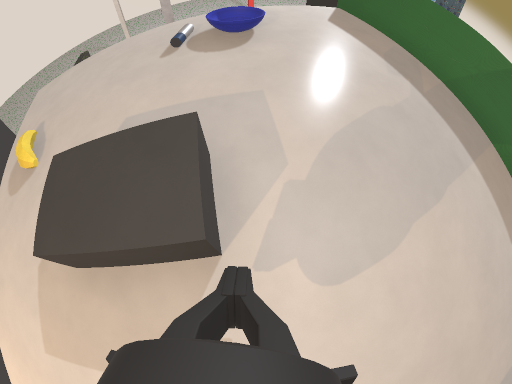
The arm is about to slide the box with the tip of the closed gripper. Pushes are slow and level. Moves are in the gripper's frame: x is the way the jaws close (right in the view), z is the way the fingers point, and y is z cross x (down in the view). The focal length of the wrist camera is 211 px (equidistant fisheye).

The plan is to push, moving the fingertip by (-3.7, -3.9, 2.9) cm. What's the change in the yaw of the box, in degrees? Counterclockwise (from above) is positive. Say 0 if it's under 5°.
22
